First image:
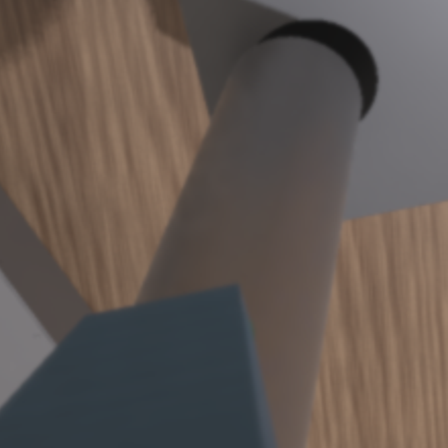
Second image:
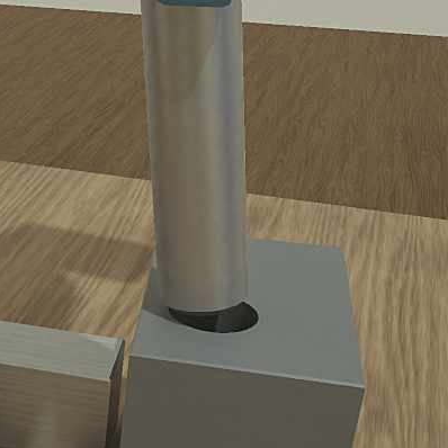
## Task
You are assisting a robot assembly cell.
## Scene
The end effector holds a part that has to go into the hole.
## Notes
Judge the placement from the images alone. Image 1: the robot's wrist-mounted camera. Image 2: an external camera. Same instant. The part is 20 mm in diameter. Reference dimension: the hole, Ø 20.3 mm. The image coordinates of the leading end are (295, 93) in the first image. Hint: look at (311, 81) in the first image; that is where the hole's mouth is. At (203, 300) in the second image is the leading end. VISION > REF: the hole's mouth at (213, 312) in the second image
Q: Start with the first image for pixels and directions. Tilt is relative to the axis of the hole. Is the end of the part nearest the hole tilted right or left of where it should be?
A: right
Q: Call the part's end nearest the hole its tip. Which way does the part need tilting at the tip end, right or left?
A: Left
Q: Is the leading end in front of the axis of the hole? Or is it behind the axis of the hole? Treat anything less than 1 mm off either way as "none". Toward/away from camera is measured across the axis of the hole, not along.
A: none
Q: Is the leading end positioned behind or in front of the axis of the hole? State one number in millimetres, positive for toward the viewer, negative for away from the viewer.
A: -0.5
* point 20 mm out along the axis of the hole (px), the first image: (316, 144)
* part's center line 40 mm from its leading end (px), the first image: (250, 249)
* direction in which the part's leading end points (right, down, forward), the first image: [0.14, -0.36, 0.92]
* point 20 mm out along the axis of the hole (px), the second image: (224, 233)
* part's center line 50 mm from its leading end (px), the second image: (194, 88)
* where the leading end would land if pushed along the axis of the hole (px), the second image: (201, 311)
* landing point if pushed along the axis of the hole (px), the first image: (294, 85)
